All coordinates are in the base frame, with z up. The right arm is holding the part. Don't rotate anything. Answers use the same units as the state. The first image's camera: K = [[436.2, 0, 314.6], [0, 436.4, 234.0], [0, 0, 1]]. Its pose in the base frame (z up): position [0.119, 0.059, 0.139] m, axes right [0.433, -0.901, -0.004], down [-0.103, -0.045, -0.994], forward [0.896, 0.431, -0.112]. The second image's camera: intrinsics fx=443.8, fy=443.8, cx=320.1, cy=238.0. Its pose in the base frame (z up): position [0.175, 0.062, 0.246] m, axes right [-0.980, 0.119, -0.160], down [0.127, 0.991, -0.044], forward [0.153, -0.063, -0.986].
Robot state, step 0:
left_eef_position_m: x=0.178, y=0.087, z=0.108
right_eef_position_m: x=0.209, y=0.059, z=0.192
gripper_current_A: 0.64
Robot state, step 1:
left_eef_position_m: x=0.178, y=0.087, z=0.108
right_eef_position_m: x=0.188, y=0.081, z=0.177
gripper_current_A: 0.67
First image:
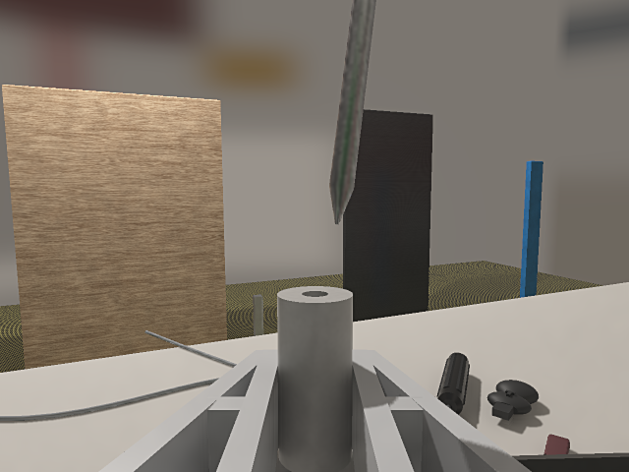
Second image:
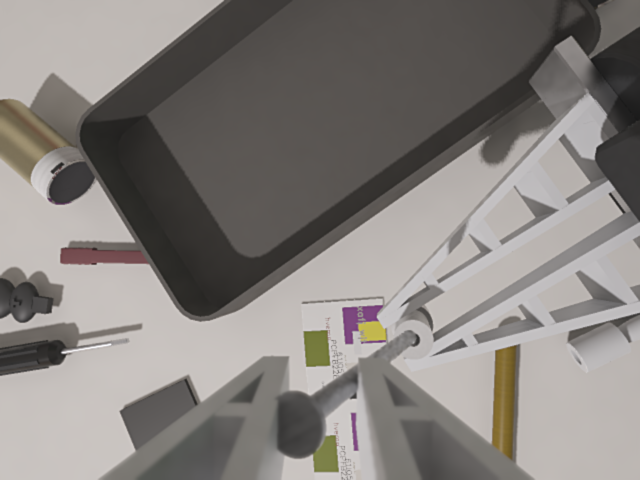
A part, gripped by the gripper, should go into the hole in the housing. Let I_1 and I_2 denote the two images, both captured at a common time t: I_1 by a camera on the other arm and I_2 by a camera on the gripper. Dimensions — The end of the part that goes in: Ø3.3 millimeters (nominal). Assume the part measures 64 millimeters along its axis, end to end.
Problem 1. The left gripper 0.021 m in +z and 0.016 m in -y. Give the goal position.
x=0.178, y=0.071, z=0.129

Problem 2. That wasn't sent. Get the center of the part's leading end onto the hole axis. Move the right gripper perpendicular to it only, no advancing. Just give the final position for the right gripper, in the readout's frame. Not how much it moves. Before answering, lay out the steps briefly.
Now at x=0.188, y=0.081, z=0.177
Move by x=0.000, y=0.003, z=0.000
x: 0.188 + 0.000 = 0.188
y: 0.081 + 0.003 = 0.084
z: 0.177 + 0.000 = 0.177
Final answer: x=0.188, y=0.084, z=0.177

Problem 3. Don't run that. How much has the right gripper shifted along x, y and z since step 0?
x=-0.021, y=0.022, z=-0.015

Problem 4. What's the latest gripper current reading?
0.67 A
